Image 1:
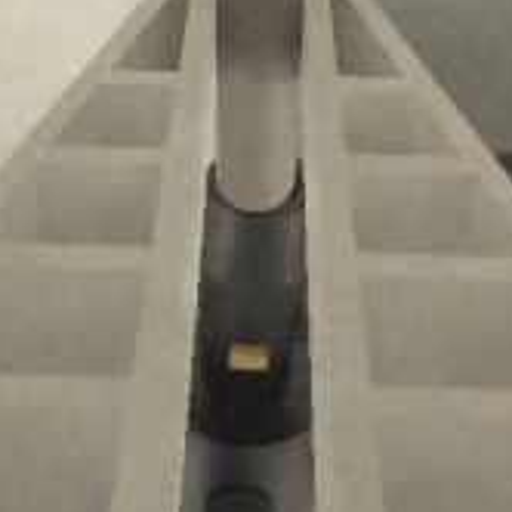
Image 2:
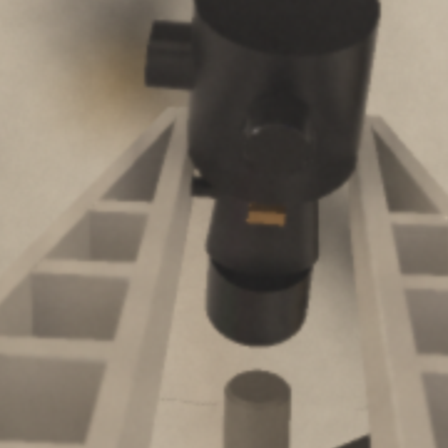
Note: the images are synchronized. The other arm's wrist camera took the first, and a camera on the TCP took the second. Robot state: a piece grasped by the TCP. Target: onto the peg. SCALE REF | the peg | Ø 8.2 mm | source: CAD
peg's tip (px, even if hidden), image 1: (255, 179)
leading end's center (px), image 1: (261, 178)
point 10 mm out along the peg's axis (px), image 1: (254, 233)
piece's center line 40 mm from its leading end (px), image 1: (237, 474)
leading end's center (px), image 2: (256, 305)
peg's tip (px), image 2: (258, 386)
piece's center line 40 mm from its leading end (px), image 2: (282, 47)
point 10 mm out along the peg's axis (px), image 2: (261, 308)
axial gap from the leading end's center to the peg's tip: 7.6 mm
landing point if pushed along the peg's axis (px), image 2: (254, 362)
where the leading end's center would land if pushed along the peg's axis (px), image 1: (262, 137)
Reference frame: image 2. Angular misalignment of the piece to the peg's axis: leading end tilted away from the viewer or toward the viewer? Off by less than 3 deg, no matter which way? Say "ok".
away
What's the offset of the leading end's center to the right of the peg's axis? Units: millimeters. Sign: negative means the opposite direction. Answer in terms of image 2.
-0.6
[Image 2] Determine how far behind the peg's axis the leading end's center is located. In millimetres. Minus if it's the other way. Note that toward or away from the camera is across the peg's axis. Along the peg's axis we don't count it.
5.2
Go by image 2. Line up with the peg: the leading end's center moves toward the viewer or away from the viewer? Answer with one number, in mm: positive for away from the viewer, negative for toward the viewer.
-5.2
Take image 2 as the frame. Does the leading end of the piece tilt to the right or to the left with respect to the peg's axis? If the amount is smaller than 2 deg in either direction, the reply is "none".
left
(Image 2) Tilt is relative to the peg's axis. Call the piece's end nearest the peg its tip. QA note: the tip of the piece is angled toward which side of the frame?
Left
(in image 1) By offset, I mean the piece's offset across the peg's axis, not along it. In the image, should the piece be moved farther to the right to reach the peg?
No
